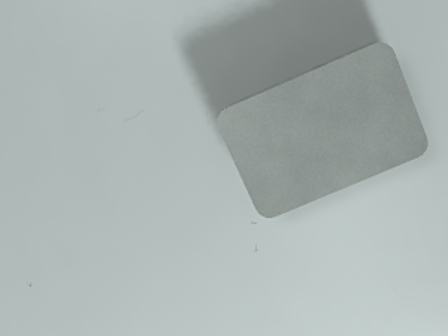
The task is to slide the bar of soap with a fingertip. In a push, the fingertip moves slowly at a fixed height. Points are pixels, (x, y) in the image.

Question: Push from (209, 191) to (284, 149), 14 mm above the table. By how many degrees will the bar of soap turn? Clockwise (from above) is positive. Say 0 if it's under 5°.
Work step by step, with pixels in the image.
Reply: In the image, it goes mostly right.
The center of mass is at (321, 129).
The push's line passes through the center of mass.
Pushing right, through the center of mass, slides it with almost no turn.
Answer: 0
